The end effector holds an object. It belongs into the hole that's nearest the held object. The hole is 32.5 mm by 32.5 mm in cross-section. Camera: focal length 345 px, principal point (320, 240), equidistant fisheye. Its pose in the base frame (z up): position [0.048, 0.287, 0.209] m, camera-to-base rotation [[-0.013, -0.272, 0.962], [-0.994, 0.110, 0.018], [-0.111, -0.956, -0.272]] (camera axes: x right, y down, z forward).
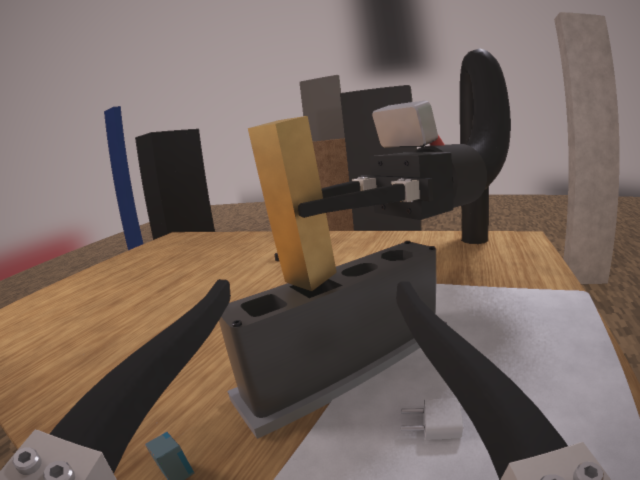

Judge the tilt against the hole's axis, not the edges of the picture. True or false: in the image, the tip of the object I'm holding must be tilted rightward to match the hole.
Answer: False
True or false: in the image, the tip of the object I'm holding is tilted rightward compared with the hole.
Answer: True
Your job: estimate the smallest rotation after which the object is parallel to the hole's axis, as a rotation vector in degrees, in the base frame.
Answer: [4, 8, 0]
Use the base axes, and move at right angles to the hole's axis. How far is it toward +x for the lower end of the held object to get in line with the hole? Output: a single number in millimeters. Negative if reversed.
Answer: -5
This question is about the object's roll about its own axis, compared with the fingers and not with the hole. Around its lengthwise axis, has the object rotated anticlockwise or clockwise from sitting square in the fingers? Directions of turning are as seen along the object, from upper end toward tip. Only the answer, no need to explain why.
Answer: anticlockwise
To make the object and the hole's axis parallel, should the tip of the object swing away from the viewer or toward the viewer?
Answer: toward
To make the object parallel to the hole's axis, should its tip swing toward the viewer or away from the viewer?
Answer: toward
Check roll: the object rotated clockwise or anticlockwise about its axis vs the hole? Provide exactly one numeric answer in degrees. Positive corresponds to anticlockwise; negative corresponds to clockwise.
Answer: +13
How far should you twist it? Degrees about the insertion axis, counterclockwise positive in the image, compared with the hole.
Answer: -13
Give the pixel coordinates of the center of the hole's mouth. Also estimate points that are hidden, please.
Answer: (315, 286)
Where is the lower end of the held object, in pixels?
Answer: (310, 277)
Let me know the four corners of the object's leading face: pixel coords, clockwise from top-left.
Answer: (285, 282), (309, 265), (336, 272), (311, 291)
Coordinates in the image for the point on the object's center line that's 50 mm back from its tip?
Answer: (298, 221)
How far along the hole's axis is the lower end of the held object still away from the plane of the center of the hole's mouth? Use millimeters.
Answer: 6 mm
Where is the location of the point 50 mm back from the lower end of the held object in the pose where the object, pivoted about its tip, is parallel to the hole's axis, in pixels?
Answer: (303, 218)
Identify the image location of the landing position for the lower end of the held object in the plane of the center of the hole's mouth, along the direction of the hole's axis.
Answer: (311, 284)
